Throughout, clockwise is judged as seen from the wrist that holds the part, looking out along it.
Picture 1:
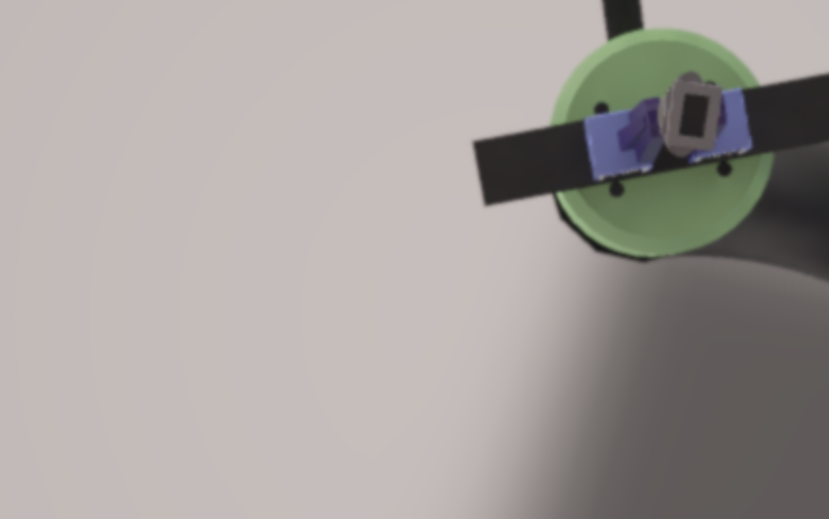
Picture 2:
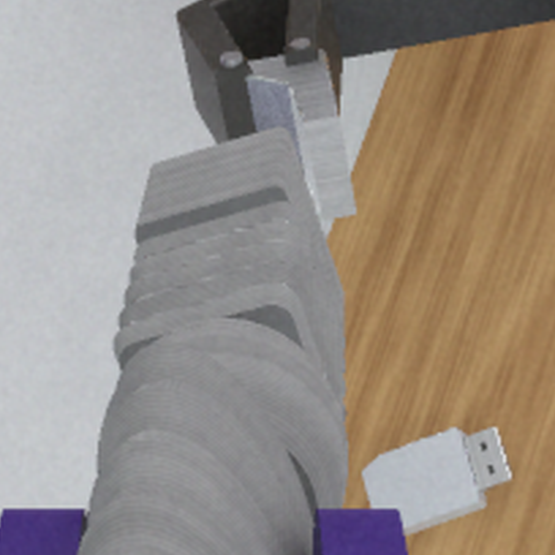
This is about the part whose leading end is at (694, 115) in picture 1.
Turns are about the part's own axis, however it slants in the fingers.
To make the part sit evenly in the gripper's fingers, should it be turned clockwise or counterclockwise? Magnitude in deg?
clockwise, 18 degrees
